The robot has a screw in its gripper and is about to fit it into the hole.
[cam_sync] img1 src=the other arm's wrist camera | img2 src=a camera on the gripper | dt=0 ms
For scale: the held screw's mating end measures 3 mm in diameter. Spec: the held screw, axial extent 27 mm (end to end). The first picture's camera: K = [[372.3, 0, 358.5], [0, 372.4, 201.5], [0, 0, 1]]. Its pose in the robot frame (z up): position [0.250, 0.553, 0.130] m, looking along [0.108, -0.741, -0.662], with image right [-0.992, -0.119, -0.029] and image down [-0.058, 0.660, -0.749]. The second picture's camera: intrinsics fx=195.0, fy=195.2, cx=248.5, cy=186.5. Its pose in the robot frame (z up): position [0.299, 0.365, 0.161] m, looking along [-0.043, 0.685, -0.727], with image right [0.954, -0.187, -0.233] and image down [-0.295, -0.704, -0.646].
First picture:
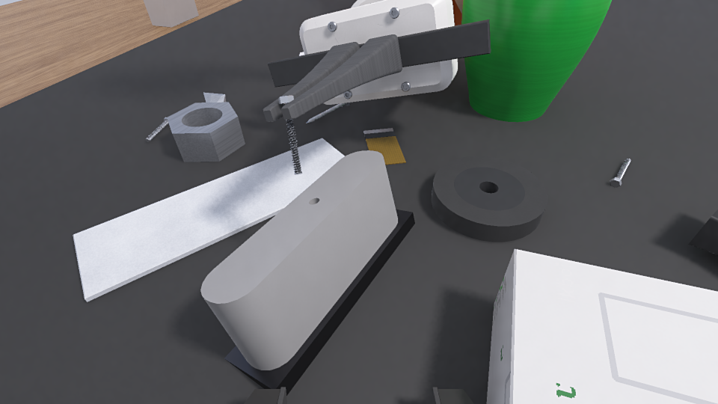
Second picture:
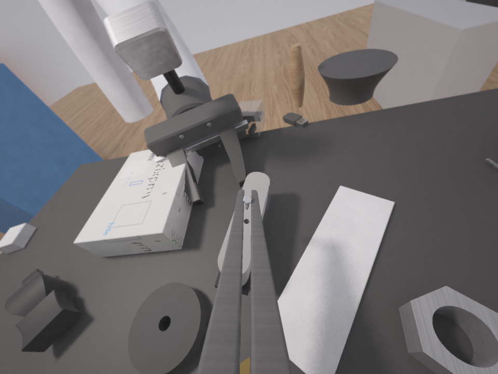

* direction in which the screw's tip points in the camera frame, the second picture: [-0.03, 0.29, 0.96]
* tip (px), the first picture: (298, 174)
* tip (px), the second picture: (246, 207)
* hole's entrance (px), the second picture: (246, 221)
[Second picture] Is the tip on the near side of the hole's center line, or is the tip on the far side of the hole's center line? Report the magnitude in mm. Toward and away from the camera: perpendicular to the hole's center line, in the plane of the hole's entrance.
far side, 3 mm
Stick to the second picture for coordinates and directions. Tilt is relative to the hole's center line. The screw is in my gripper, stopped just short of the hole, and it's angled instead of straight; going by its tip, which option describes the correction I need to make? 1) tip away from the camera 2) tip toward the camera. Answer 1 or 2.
2
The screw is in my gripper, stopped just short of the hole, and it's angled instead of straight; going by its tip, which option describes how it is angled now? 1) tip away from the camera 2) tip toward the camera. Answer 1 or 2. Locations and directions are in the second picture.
1
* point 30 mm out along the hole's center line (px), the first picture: (287, 130)
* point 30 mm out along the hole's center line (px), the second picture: (246, 199)
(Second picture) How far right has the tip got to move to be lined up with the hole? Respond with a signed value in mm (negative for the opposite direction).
0
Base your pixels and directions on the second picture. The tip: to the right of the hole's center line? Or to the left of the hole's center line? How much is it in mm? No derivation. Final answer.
0 mm
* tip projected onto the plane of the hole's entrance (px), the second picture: (246, 217)
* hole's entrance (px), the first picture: (314, 201)
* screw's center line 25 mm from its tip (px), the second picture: (247, 199)
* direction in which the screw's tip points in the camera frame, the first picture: [0.13, 0.97, 0.22]
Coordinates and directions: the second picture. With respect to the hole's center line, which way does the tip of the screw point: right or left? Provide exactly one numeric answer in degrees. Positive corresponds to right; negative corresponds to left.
-1
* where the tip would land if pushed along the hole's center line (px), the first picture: (310, 206)
